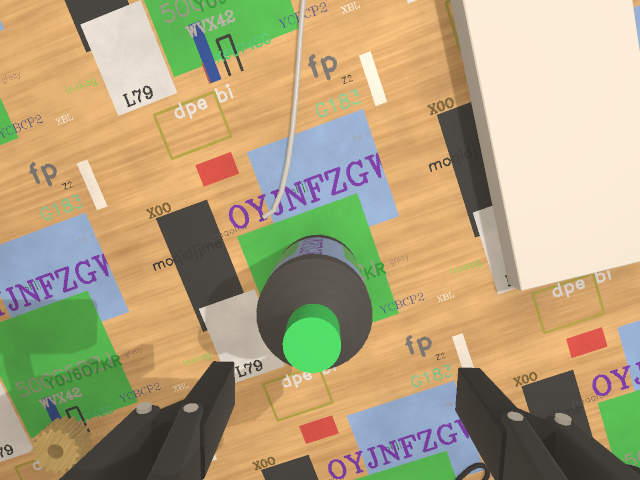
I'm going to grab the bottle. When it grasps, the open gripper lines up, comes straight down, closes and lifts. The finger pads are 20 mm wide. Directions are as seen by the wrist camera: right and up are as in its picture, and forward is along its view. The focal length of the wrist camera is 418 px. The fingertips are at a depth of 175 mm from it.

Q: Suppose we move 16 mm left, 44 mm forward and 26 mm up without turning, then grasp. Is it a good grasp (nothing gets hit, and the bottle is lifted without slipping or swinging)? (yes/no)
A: yes

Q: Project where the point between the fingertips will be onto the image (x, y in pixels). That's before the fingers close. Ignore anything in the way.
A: [308, 307]

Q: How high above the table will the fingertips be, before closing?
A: 123 mm
